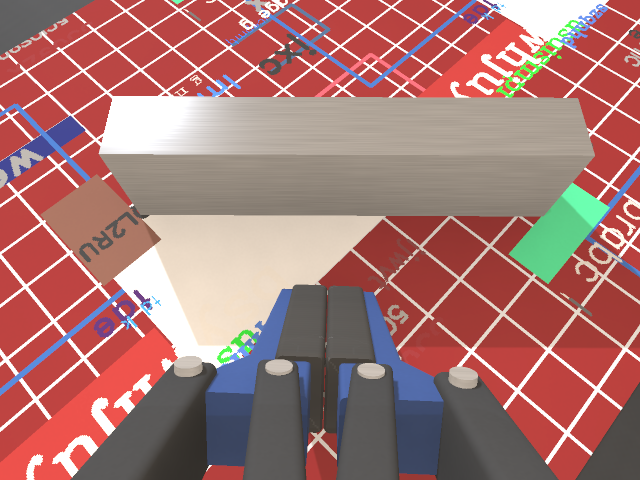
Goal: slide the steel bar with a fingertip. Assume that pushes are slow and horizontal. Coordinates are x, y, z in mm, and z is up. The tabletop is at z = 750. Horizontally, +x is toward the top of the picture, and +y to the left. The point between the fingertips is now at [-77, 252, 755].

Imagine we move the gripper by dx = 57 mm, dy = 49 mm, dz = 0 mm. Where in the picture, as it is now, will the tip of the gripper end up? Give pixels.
[170, 141]

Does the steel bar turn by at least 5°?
Yes

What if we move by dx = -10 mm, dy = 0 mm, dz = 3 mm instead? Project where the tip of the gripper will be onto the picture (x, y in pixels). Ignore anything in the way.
[327, 349]

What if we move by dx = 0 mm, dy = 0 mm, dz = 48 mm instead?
[329, 232]
